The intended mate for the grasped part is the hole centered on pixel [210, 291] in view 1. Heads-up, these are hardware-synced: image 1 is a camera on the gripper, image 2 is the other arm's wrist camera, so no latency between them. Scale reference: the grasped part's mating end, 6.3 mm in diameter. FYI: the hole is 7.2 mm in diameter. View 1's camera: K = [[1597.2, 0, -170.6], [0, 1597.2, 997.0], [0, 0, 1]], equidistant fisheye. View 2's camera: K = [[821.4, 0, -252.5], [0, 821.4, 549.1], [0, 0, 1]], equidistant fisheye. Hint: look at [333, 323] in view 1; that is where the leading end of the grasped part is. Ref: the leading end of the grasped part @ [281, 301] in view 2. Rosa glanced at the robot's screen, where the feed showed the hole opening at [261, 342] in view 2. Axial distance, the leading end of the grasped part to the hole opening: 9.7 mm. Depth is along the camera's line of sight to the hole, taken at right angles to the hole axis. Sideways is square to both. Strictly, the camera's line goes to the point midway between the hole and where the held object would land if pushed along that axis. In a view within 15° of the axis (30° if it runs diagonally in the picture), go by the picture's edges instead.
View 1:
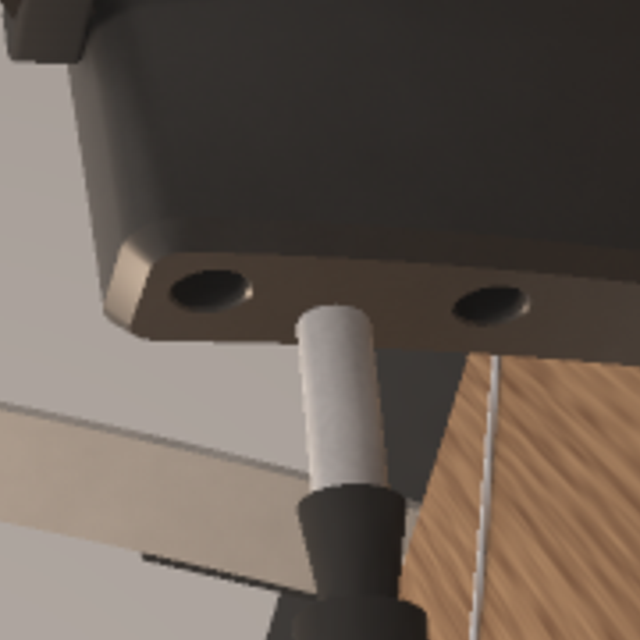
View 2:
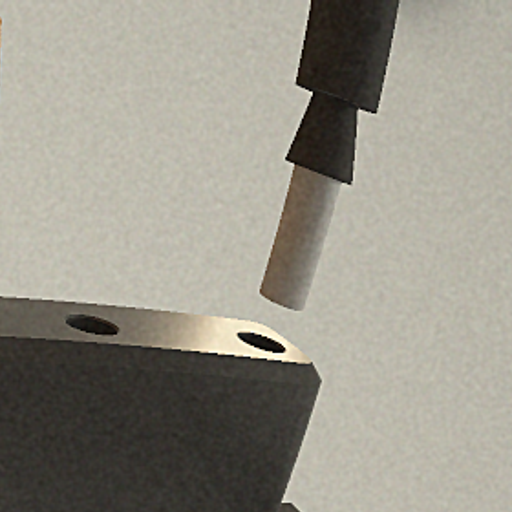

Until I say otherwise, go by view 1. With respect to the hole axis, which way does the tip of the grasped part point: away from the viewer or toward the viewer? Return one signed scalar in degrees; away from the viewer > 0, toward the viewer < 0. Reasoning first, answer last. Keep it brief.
If it were straight, the grasped part would be seen about 61° from end-on
It's seen about 59° from end-on
Its back end leans 61 - 59 = 2° toward the viewer, so its tip points away from the viewer
Final answer: 2

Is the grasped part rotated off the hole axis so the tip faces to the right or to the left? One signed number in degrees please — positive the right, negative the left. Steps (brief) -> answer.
Tip at [333, 323]
20 mm back along its center line: [354, 535]
If it were straight, that would be at [371, 538]
The difference has a component of 16.8 px to the left
At about 12.27 px/mm, that's 16.8 / 12.27 = 1.4 mm
Its back end leans asin(1.4 / 20) = 4° that way, so its tip points to the right
Final answer: 4

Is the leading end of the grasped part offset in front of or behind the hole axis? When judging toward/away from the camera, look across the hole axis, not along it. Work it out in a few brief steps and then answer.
View 1: tip at [333, 323], hole at [210, 291]
View 2: tip at [281, 301], hole at [261, 342]
Let g be the gap along the axis, d the offset away from view 1's camera, and s the offset to the right in view 1
s ≈ 10.3 mm
In view 1 it looks 3.9 mm out along the axis: 0.86 g + 0.51 d - 0.02 s = 3.9
In view 2 it looks 1.3 mm across the axis (right is positive): -0.83 d - 0.55 s = 1.3
Solving: g = 9.8 mm, d = -8.4 mm
Final answer: In front
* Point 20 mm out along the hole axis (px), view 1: [240, 485]
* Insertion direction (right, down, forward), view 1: [-0.05, -0.99, 0.11]
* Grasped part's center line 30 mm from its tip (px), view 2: [340, 77]
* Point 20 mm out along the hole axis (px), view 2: [291, 210]
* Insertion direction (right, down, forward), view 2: [0.00, 0.81, 0.58]
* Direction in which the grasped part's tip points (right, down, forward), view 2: [-0.08, 0.80, 0.59]
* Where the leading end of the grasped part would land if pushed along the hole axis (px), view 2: [263, 370]
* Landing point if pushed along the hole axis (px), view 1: [314, 229]
